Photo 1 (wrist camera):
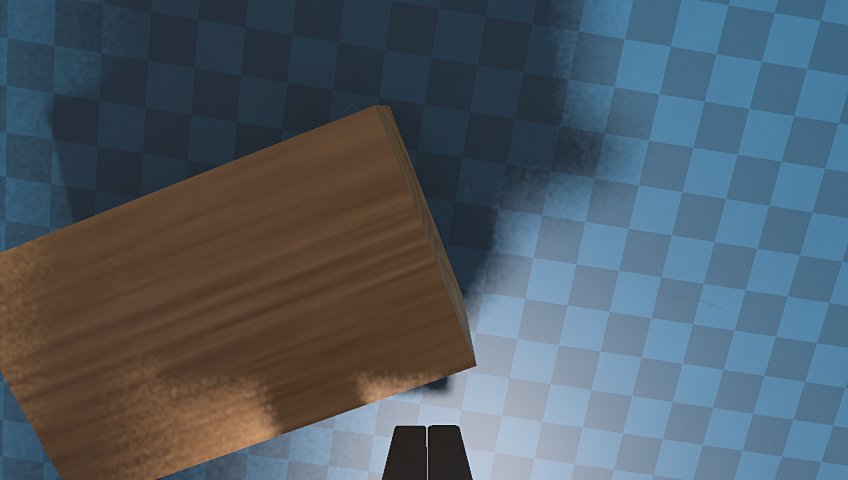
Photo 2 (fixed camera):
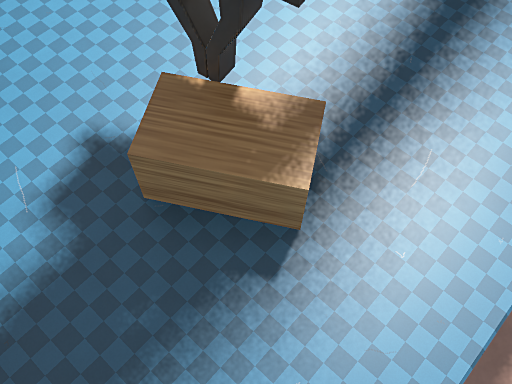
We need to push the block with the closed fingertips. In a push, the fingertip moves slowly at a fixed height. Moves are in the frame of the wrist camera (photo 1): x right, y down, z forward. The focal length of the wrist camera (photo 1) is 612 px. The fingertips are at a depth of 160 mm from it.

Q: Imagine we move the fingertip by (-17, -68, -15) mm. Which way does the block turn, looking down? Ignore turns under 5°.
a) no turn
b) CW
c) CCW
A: c

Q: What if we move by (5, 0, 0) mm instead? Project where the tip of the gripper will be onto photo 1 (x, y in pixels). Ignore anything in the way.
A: (445, 458)
